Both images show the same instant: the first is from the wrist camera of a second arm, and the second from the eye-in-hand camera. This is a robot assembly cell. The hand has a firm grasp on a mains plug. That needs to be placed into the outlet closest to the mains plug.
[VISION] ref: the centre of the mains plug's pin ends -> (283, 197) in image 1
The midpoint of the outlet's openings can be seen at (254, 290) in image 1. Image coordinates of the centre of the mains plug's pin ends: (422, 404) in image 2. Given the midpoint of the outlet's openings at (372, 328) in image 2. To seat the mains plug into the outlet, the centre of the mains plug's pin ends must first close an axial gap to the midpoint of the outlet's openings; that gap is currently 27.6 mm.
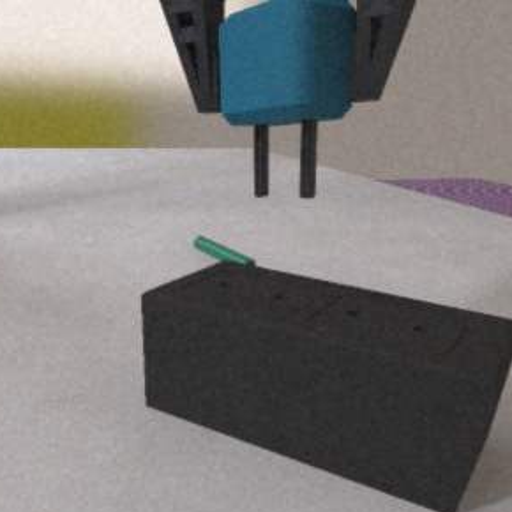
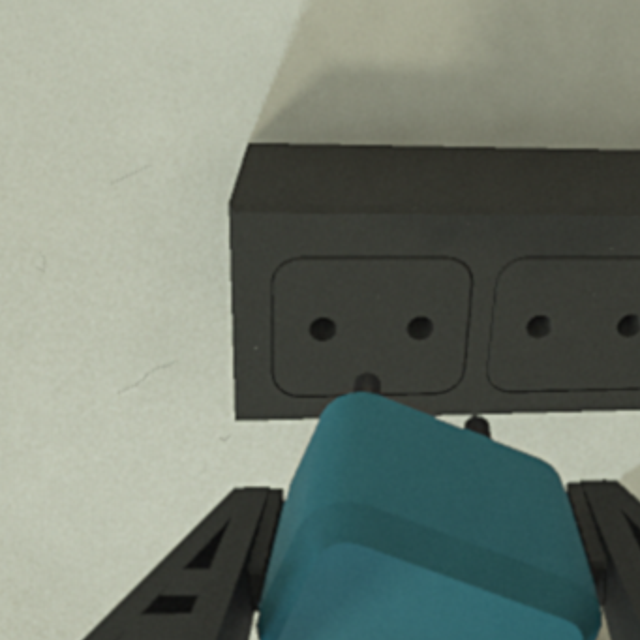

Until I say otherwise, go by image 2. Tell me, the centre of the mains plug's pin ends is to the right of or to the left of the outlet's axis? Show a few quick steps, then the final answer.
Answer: Tip at (422, 404), outlet at (372, 328)
Gap along the axis ≈ 27.6 mm
Pushed straight in, it lands at (403, 316)
Its miss has a component of 33.4 px to the right
Scale that way ≈ 5.14 px/mm
Offset = 33.4 / 5.14 = 6.5 mm
Final answer: Right

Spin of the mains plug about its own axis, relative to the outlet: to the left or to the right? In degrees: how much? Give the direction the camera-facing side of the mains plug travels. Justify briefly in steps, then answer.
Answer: Across its tip, its midline runs from (355, 378) to (488, 430)
Matched to the outlet, that would run from (350, 401) to (494, 407)
So it's rolled about 21° to the right
Final answer: Right, 21°

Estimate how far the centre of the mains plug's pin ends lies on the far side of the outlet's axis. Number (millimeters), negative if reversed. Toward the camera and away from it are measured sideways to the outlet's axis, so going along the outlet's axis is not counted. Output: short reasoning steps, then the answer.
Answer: Image 2: tip at (422, 404), outlet at (372, 328)
Image 1: tip at (283, 197), outlet at (254, 290)
Let g be the gap along the axis, d the offset away from image 2's camera, and s the offset to the right in image 2
s ≈ 6.5 mm
In image 2 it looks 12.9 mm out along the axis: 0.52 g + 0.85 d - 0.04 s = 12.9
In image 1 it looks 26.0 mm out along the axis: 0.95 g - 0.29 d - 0.09 s = 26.0
Solving: g = 27.6 mm, d = -1.4 mm
Final answer: -1.4

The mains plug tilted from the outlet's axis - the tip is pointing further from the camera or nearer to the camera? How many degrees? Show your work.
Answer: Tip at (422, 404)
30 mm back along its center line: (426, 543)
If it were straight, that would be at (454, 557)
The difference has a component of 17.6 px nearer to the camera
At about 6.32 px/mm, that's 17.6 / 6.32 = 2.8 mm
Its rear end leans asin(2.8 / 30) = 5° that way, so its tip points further from the camera
Final answer: Further, 5°

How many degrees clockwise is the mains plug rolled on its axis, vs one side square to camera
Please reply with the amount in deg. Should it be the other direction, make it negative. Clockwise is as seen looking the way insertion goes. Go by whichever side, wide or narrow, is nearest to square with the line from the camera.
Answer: 25

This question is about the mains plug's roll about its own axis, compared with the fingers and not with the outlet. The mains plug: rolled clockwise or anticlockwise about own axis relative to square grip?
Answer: Clockwise
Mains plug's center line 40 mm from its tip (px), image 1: (285, 28)
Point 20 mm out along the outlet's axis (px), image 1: (258, 223)
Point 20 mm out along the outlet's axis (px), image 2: (379, 390)
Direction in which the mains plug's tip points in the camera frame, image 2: [0.01, -0.26, 0.97]
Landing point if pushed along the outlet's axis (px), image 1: (275, 292)

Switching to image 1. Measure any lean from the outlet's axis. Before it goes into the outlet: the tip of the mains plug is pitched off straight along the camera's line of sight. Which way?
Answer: Toward the lens

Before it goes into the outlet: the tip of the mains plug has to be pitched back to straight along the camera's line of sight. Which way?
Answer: Away from the lens
